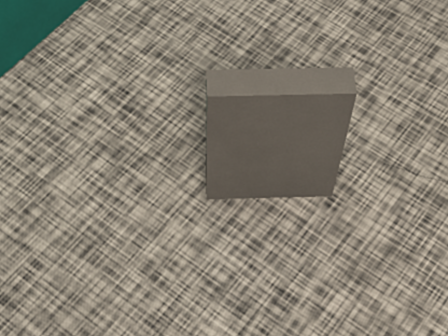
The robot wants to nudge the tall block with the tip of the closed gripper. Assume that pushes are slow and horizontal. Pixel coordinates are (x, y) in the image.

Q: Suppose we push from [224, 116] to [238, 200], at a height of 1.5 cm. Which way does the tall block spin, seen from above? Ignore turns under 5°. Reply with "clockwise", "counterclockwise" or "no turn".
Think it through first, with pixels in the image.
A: In the image, it goes mostly down.
The center of mass is at [274, 138]. Projected to the push's height, it's at [270, 169].
The push's line passes left of the center of mass.
Pushing down, left of the center of mass, turns it counterclockwise.
Answer: counterclockwise
